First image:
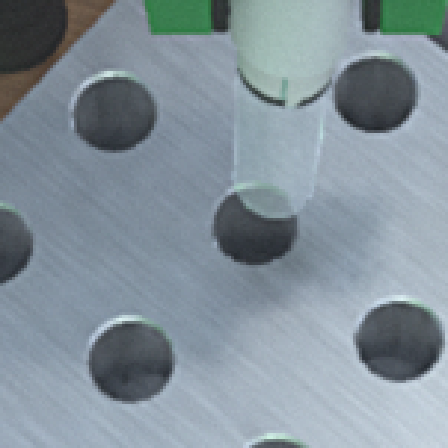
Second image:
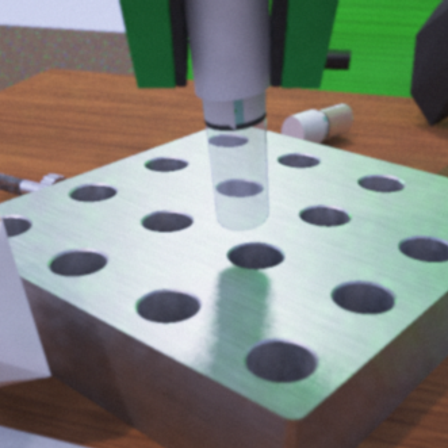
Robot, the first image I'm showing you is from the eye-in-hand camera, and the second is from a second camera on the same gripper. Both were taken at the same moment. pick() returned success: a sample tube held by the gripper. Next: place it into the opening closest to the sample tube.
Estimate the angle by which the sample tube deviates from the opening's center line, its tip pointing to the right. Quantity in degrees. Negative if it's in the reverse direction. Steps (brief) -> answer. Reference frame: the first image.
Tip at (273, 186)
20 mm back along its center line: (286, 56)
If it were straight, that would be at (269, 64)
The difference has a component of 17.2 px to the right
At about 8.06 px/mm, that's 17.2 / 8.06 = 2.1 mm
Its upper end leans asin(2.1 / 20) = 6° that way, so its tip points to the left
Answer: -6
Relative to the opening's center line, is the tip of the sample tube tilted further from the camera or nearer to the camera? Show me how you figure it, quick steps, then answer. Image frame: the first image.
If it were straight, the sample tube would be seen about 39° from end-on
It's seen about 43° from end-on
Its upper end leans 43 - 39 = 4° further from the camera, so its tip points nearer to the camera
Answer: Nearer
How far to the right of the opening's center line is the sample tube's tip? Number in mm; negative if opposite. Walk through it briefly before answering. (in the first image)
Tip at (273, 186), opening at (254, 223)
Gap along the axis ≈ 7.9 mm
Pushed straight in, it lands at (275, 223)
Its miss has a component of 20.4 px to the right
Scale that way ≈ 6.3 px/mm
Offset = 20.4 / 6.3 = 3.2 mm
Answer: 3.2
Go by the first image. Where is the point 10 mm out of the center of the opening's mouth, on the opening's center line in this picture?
(251, 175)
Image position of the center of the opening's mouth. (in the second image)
(255, 255)
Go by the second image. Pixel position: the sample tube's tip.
(243, 219)
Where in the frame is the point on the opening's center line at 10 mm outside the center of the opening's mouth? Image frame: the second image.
(257, 209)
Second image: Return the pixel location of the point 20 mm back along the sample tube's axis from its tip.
(234, 111)
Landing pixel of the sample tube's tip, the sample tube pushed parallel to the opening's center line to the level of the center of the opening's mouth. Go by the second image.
(242, 255)
